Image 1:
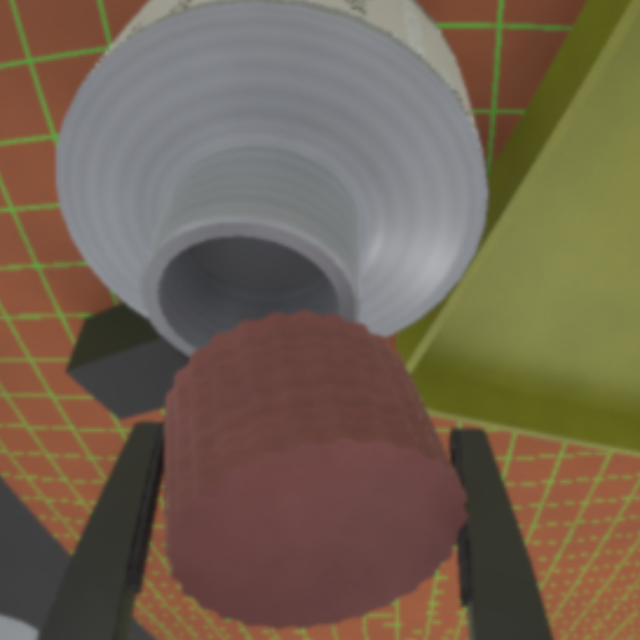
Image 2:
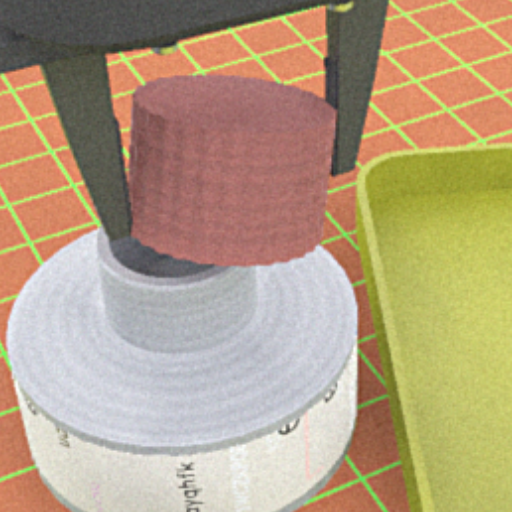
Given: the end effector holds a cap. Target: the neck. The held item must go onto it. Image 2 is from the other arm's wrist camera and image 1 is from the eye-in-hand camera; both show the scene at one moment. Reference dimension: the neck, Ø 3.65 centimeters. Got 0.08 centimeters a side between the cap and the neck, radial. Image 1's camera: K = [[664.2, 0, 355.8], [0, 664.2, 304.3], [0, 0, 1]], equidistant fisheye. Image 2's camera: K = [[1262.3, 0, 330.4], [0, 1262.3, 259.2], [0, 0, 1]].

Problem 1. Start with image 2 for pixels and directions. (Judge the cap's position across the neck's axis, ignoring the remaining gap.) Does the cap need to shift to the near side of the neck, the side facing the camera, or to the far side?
far
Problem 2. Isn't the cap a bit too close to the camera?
Yes
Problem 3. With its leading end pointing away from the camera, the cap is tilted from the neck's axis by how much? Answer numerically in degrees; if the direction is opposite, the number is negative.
-16
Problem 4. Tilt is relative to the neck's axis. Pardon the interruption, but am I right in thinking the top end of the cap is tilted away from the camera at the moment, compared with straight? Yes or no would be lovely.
Yes
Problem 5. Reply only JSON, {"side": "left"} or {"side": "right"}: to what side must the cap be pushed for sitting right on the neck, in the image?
{"side": "left"}
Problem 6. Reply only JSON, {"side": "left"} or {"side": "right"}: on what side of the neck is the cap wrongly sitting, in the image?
{"side": "right"}
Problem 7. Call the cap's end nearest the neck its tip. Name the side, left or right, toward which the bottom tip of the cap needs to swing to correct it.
right
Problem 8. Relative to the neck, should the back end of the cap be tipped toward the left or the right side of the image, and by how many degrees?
Toward the left side, 9 degrees
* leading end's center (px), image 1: [290, 417]
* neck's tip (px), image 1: [247, 307]
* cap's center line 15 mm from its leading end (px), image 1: [305, 482]
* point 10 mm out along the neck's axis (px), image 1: [239, 354]
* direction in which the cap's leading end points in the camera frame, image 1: [-0.22, -0.52, 0.82]
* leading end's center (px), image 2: [224, 227]
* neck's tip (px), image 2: [174, 235]
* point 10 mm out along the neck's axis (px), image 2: [170, 200]
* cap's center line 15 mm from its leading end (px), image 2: [230, 161]
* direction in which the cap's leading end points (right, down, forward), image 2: [-0.11, 0.92, 0.38]
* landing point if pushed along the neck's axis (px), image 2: [227, 265]
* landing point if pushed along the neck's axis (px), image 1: [295, 367]
